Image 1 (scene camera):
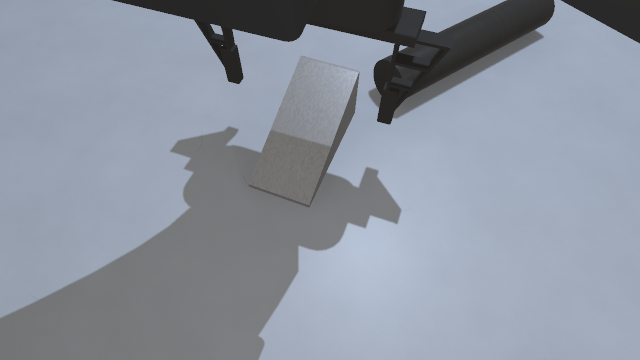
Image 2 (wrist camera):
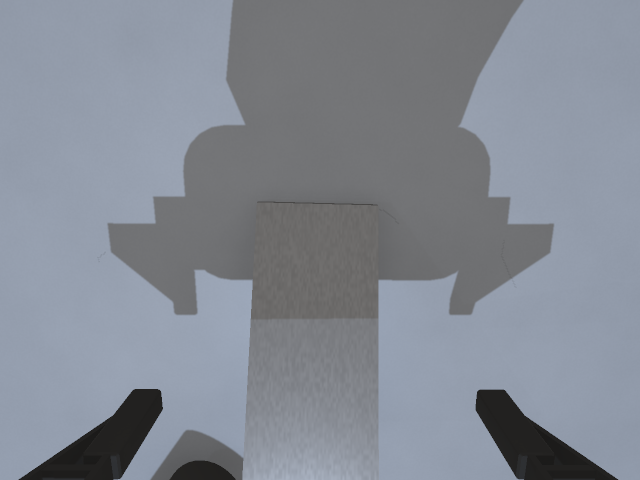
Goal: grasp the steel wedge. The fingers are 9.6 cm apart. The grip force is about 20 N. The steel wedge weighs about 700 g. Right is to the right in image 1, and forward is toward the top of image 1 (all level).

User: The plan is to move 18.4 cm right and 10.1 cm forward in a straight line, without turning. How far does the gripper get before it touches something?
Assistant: About 4.5 cm
